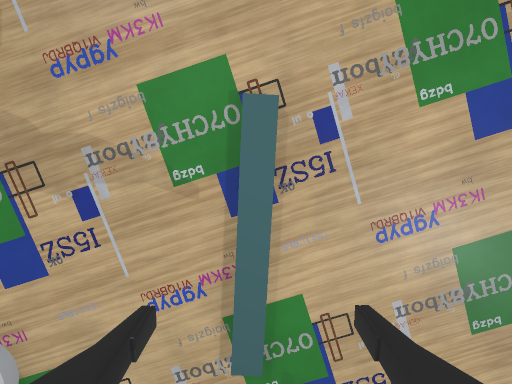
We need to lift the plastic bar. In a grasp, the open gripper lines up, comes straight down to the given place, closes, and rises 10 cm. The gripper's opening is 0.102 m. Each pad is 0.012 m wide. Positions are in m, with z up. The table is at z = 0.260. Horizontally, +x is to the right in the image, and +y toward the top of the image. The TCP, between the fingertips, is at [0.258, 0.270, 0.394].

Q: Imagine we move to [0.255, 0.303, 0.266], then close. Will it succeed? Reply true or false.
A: true

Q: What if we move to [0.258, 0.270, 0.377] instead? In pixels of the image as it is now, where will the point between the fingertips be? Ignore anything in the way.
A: [255, 298]

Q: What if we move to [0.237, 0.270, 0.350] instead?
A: [224, 276]

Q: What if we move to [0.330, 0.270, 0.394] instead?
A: [396, 314]

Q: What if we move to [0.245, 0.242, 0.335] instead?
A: [239, 303]
